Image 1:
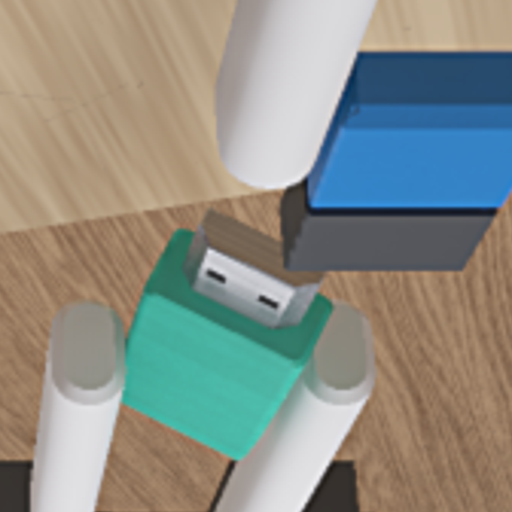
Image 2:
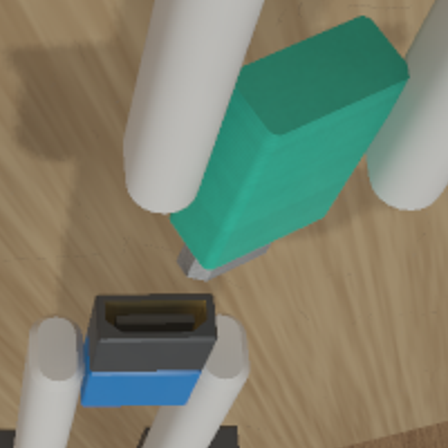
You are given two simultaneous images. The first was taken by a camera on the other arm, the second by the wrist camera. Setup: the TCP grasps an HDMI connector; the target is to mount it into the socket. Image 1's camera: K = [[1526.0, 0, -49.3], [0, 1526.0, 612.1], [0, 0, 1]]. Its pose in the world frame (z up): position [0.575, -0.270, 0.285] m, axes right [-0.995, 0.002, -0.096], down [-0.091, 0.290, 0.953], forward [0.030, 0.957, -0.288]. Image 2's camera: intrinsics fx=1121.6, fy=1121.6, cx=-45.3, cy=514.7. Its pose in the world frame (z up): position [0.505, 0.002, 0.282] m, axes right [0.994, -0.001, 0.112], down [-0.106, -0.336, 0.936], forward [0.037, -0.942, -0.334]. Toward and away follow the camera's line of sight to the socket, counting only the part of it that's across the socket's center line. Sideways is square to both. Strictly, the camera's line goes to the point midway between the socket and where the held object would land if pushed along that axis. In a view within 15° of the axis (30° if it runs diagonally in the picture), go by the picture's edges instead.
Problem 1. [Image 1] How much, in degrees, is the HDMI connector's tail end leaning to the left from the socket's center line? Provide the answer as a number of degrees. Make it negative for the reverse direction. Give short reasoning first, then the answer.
Leading end at [261, 251]
30 mm back along its center line: [199, 380]
If it were straight, that would be at [213, 382]
The difference has a component of 14.3 px to the left
At about 8.26 px/mm, that's 14.3 / 8.26 = 1.7 mm
Its tail end leans asin(1.7 / 30) = 3° that way, so its leading end points to the right
Final answer: 3
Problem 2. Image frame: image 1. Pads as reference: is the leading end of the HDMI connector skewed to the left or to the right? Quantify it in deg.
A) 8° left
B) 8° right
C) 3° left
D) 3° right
D
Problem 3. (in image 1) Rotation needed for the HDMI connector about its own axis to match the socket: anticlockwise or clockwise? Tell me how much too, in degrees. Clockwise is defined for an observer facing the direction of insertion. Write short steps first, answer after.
Across its leading end, its midline runs from [200, 221] to [322, 281]
Matched to the socket, that would run from [193, 249] to [328, 253]
So it's rolled about 28° anticlockwise
Final answer: 28° clockwise
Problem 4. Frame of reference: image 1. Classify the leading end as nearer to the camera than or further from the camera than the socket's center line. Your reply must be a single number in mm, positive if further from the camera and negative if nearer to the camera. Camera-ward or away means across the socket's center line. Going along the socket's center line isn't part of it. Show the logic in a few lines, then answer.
Image 1: leading end at [261, 251], socket at [369, 238]
Image 2: leading end at [226, 255], socket at [156, 316]
Let g be the gap along the axis, d the offset away from image 1's camera, and s the offset to the right in image 1
s ≈ -9.4 mm
In image 1 it looks 5.3 mm out along the axis: 0.57 g - 0.82 d - 0.04 s = 5.3
In image 2 it looks 10.7 mm out along the axis: 0.5 g + 0.61 d - 0.61 s = 10.7
Solving: g = 9.3 mm, d = 0.5 mm
Final answer: 0.5
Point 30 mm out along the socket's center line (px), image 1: [301, 379]
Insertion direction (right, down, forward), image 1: [0.00, -0.31, -0.95]
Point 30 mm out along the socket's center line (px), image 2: [199, 193]
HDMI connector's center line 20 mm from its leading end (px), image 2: [274, 164]
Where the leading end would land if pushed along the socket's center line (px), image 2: [212, 289]
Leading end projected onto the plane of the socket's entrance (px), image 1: [279, 200]
